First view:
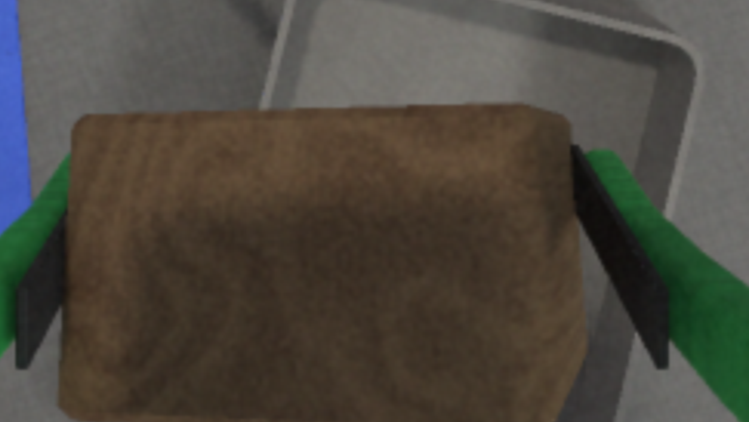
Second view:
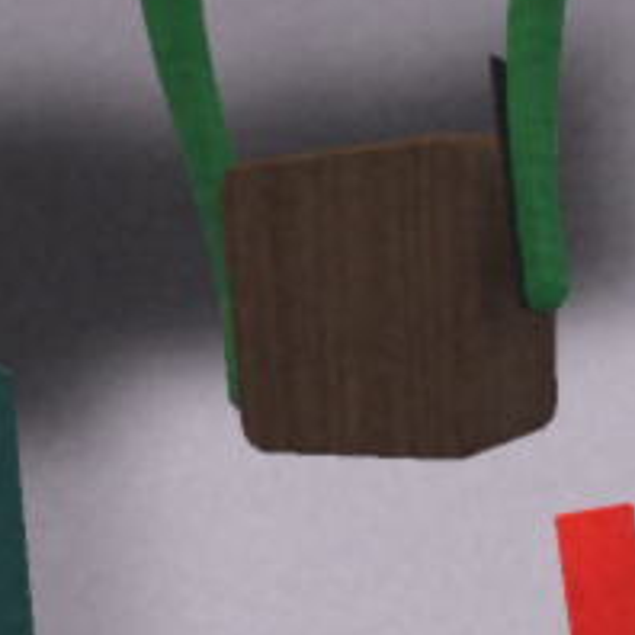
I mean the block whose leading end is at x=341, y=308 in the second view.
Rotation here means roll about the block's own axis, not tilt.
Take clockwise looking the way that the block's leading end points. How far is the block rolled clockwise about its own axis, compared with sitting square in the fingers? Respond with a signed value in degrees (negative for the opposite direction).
-15
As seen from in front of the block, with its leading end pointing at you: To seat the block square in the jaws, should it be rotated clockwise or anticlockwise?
anticlockwise
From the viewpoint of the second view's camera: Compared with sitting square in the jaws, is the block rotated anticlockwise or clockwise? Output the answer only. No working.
clockwise
